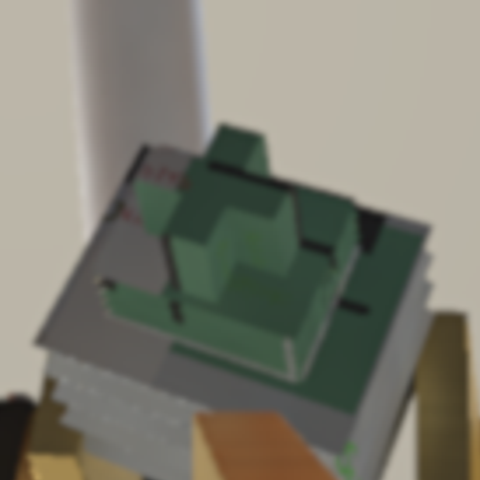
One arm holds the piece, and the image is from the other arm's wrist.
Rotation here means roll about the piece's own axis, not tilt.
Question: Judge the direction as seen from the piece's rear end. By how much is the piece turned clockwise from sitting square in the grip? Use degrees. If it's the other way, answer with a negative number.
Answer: -17.4
